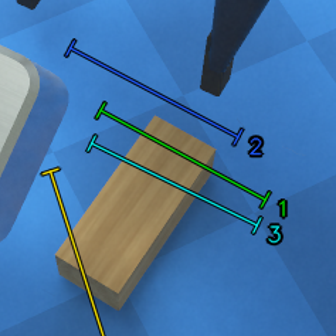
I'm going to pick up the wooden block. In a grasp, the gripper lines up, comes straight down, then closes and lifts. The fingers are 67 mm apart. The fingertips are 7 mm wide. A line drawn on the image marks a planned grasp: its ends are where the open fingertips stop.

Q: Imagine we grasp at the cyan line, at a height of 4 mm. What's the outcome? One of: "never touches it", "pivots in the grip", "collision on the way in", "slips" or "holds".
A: holds
